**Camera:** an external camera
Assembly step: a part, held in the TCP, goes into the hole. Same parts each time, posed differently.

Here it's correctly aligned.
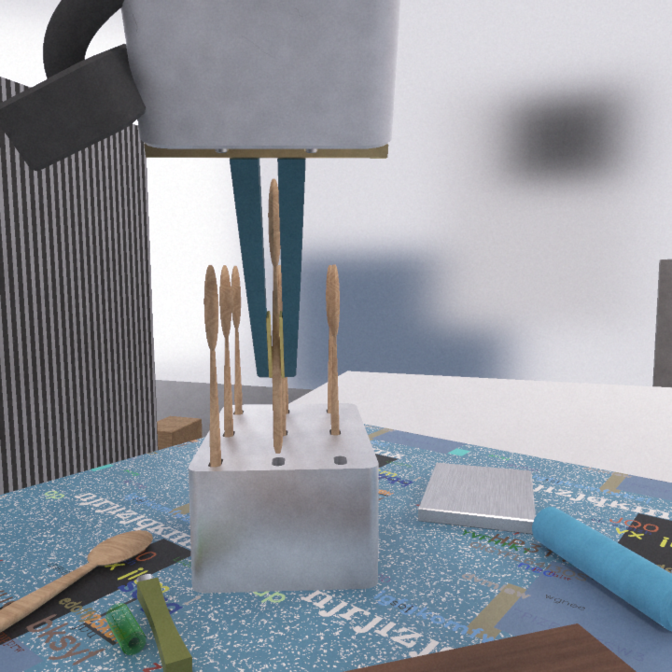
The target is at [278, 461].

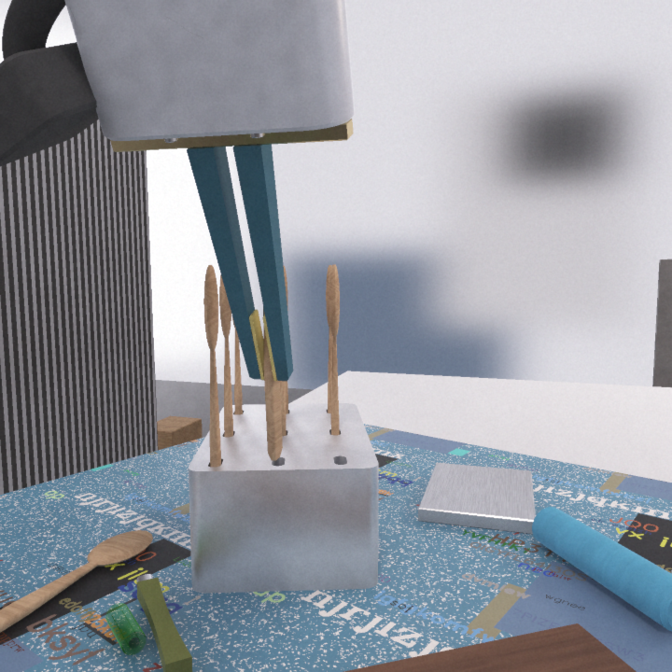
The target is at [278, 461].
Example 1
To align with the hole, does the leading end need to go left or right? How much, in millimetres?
1 mm right

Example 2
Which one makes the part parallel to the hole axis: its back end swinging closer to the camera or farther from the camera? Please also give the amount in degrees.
0.0°
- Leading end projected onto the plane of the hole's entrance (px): [275, 472]

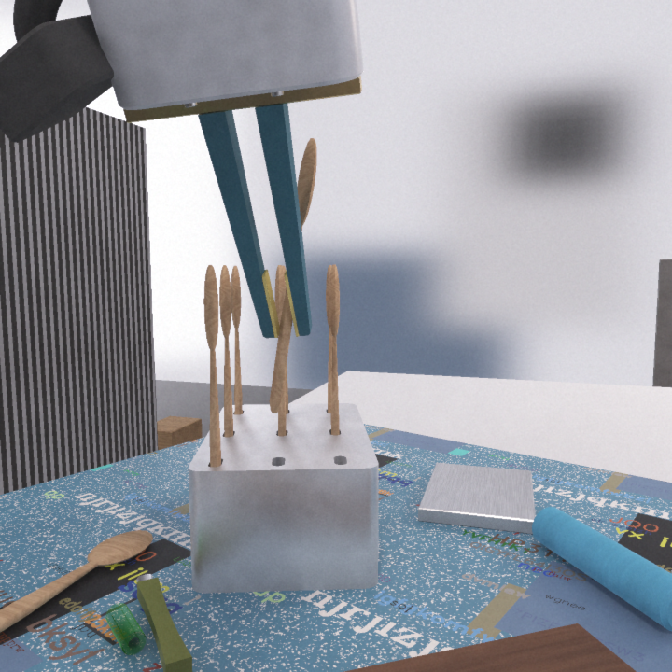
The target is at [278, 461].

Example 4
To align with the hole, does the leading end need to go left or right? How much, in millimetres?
2 mm right
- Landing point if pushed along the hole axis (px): [274, 461]

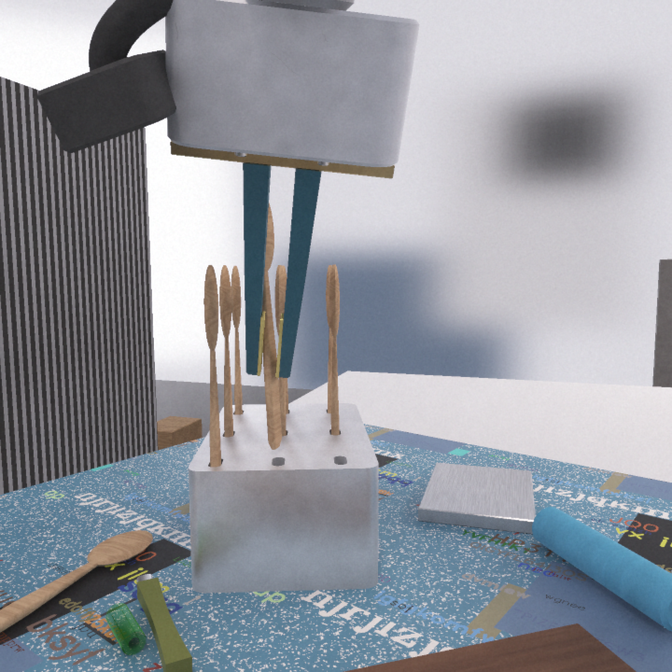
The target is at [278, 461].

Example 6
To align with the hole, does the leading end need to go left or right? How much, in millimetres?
1 mm right

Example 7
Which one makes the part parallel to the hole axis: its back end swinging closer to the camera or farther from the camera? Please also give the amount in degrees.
0.6° closer
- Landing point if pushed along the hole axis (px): [275, 453]

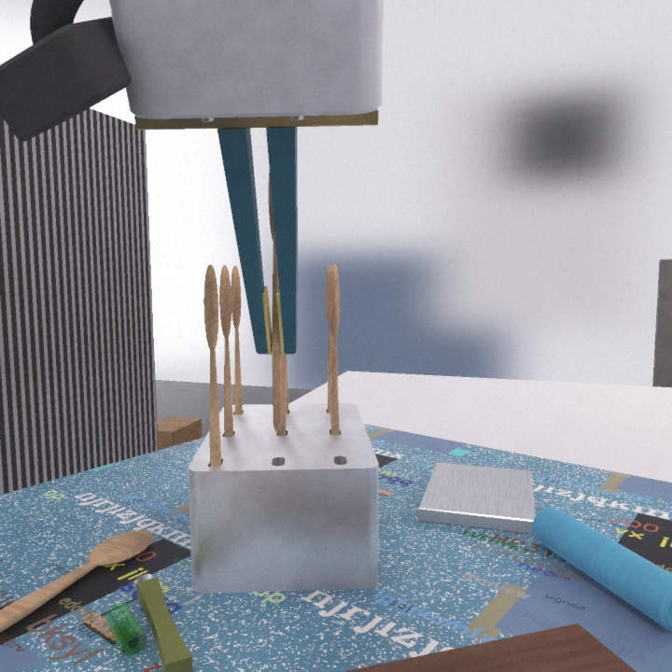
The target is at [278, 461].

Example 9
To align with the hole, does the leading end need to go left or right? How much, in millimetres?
0 mm

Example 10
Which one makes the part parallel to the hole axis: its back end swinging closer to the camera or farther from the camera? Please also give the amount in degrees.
0.0°
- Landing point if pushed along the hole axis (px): [278, 462]

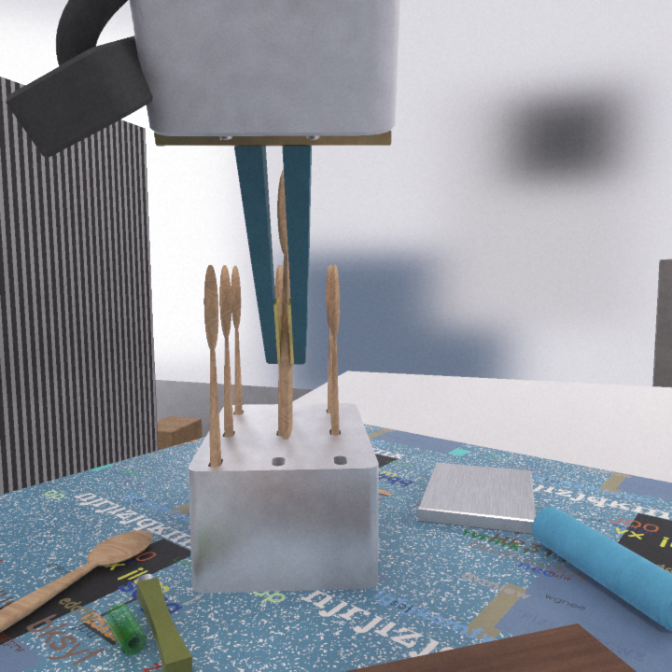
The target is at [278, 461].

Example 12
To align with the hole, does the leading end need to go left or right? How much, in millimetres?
4 mm left

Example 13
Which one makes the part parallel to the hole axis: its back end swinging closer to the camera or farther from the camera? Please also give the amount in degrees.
0.0°
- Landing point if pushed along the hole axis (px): [287, 458]

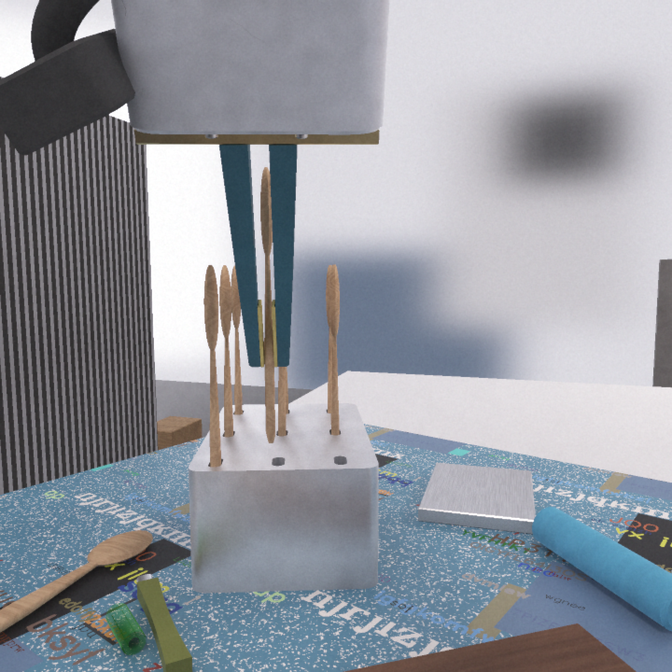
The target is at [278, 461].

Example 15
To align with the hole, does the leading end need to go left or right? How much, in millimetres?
4 mm right

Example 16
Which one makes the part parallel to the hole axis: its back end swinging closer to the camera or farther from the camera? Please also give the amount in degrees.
0.0°
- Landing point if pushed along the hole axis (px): [271, 461]

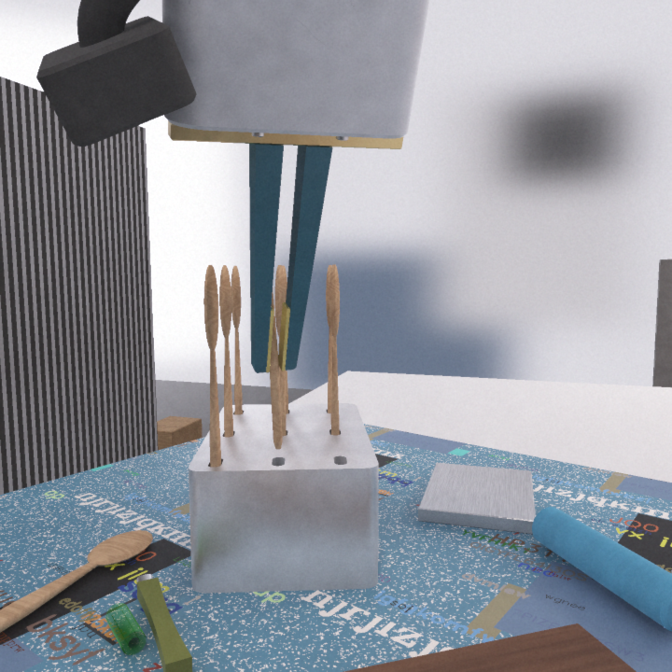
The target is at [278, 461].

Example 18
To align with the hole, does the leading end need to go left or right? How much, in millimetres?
0 mm

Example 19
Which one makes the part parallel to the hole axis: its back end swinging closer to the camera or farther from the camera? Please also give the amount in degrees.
1.2° closer
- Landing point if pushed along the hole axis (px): [278, 464]
